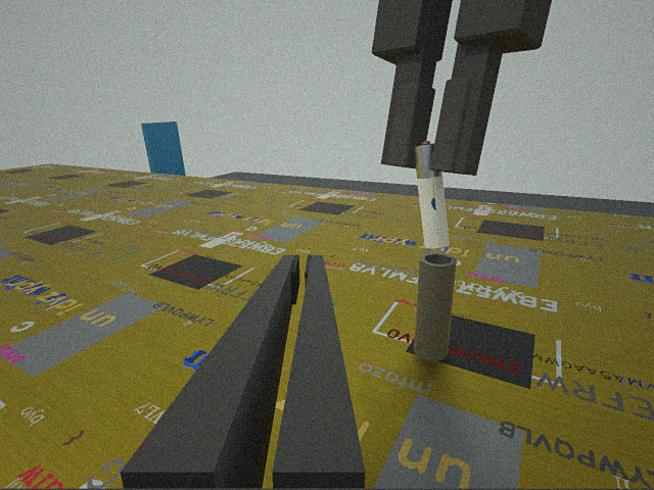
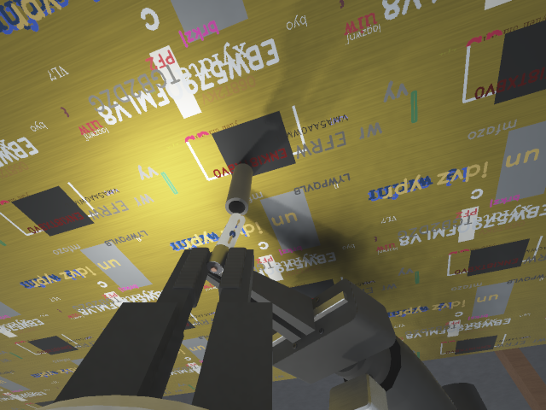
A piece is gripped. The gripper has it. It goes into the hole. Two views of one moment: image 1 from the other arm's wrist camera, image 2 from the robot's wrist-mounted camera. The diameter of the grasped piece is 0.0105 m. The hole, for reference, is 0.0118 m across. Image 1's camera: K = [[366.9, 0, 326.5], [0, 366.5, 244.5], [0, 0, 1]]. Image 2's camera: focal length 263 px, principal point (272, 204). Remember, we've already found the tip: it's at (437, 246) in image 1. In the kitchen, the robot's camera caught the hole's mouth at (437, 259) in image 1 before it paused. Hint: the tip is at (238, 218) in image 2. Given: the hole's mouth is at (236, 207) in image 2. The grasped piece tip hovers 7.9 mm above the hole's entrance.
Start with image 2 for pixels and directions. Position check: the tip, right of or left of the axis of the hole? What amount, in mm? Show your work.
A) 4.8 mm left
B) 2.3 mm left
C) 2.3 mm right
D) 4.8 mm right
Tip at (238, 218), hole at (236, 207)
Gap along the axis ≈ 7.9 mm
Pushed straight in, it lands at (239, 211)
Its miss has a component of 3.2 px right
Scale that way ≈ 1.42 px/mm
Offset = 3.2 / 1.42 = 2.3 mm
Answer: C
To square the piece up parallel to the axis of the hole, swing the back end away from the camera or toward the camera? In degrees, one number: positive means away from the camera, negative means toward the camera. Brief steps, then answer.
Tip at (238, 218)
30 mm back along its center line: (223, 250)
If it were straight, that would be at (232, 250)
The difference has a component of 1.7 px away from the camera
At about 1.16 px/mm, that's 1.7 / 1.16 = 1.5 mm
Its back end leans asin(1.5 / 30) = 3° that way, so its tip points toward the camera
Answer: -3
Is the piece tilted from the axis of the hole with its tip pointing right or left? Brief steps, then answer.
Tip at (238, 218)
30 mm back along its center line: (223, 250)
If it were straight, that would be at (232, 250)
The difference has a component of 9.6 px left
At about 1.68 px/mm, that's 9.6 / 1.68 = 5.7 mm
Its back end leans asin(5.7 / 30) = 11° that way, so its tip points right
Answer: right
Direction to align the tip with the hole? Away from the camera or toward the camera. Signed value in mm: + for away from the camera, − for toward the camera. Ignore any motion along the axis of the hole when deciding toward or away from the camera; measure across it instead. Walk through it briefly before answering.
Image 2: tip at (238, 218), hole at (236, 207)
Image 1: tip at (437, 246), hole at (437, 259)
Let g be the gap along the axis, d the offset away from image 2's camera, and s the offset to the right in image 2
s ≈ 2.2 mm
In image 2 it looks 7.5 mm out along the axis: 0.61 g + 0.79 d - 0.01 s = 7.5
In image 1 it looks 5.7 mm out along the axis: 0.92 g - 0.28 d - 0.26 s = 5.7
Solving: g = 7.9 mm, d = 3.4 mm
Answer: -3.4
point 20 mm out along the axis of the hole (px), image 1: (441, 217)
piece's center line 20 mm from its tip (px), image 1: (432, 201)
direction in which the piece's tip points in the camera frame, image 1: [0.17, 0.96, 0.21]
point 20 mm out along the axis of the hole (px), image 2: (233, 225)
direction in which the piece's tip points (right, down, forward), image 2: [0.20, -0.59, 0.78]
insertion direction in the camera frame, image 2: [0.00, -0.59, 0.80]
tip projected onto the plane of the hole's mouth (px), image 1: (435, 262)
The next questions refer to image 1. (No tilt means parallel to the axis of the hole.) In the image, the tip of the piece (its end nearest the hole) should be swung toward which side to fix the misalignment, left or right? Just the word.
left
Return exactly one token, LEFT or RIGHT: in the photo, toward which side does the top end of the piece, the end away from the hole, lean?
LEFT
